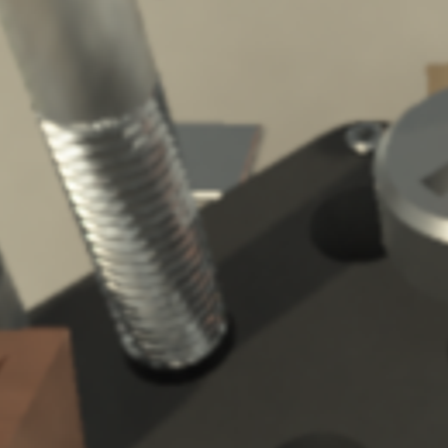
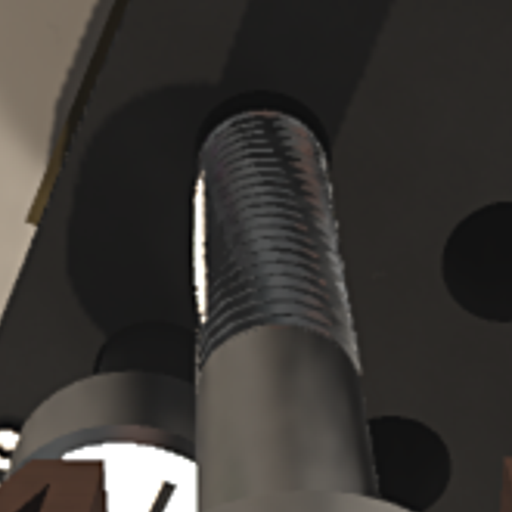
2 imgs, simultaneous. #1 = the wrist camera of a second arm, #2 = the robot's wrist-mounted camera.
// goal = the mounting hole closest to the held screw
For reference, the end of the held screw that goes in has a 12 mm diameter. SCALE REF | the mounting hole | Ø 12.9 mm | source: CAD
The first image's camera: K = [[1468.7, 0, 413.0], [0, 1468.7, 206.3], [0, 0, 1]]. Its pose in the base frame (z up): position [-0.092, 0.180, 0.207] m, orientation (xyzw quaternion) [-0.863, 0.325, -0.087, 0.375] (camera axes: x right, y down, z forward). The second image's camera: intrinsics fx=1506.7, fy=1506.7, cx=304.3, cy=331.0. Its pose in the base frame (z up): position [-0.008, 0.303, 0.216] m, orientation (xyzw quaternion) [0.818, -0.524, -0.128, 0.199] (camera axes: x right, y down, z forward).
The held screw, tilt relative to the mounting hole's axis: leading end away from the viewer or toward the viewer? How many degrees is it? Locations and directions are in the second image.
3° toward

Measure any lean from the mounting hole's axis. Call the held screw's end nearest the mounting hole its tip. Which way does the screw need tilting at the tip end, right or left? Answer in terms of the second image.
Right

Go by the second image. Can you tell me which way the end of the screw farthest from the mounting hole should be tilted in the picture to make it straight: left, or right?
Left
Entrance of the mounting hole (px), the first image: (179, 340)
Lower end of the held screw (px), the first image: (174, 325)
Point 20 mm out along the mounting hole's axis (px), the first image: (139, 214)
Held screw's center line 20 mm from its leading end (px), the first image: (135, 209)
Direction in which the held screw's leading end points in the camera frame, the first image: [0.07, 0.64, 0.76]
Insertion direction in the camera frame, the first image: [0.09, 0.71, 0.70]
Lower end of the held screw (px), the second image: (261, 166)
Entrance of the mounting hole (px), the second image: (262, 156)
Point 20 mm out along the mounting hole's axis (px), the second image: (256, 244)
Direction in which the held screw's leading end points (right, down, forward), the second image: [-0.06, -0.52, 0.85]
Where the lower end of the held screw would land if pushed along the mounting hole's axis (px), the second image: (262, 156)
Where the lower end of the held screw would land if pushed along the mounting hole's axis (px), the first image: (179, 340)
